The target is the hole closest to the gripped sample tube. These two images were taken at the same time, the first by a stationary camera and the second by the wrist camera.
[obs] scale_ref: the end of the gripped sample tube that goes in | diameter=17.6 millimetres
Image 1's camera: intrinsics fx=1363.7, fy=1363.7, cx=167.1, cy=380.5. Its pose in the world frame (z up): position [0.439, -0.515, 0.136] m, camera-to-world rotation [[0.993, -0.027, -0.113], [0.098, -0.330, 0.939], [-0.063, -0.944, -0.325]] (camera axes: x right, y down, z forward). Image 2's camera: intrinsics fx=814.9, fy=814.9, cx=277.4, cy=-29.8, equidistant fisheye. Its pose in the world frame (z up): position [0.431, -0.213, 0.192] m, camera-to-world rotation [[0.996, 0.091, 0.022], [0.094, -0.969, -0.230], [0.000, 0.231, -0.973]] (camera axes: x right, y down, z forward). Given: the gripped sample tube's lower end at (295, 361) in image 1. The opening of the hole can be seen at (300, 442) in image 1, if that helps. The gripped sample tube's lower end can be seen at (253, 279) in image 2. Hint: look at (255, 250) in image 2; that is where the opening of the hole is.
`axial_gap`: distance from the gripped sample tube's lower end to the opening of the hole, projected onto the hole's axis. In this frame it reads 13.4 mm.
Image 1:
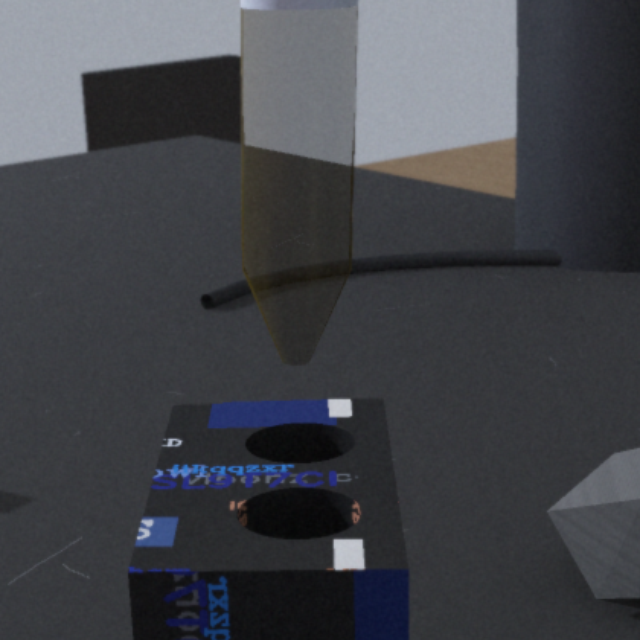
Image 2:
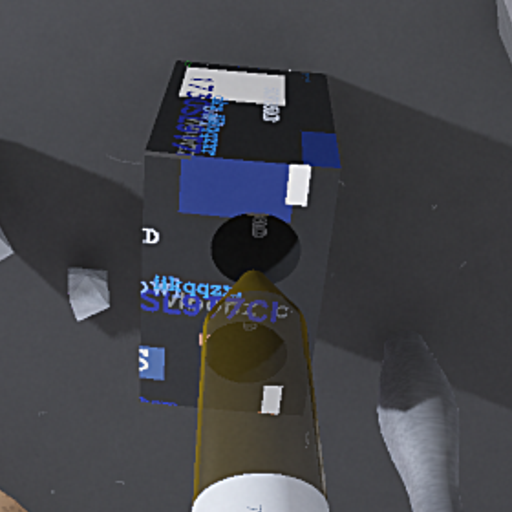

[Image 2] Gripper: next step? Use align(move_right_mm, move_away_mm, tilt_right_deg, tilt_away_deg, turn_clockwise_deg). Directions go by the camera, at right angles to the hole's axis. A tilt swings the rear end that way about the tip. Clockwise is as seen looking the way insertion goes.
align(0.2, 2.2, -2, 0, 0)
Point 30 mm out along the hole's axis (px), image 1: (294, 266)
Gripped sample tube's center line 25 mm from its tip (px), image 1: (297, 211)
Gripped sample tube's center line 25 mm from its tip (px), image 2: (256, 366)
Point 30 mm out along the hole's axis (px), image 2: (251, 344)
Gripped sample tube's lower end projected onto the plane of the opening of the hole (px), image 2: (255, 241)
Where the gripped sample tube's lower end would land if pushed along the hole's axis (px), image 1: (298, 437)
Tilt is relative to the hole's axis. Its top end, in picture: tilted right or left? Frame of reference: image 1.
right
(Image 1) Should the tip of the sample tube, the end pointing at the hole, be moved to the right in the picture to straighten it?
Yes
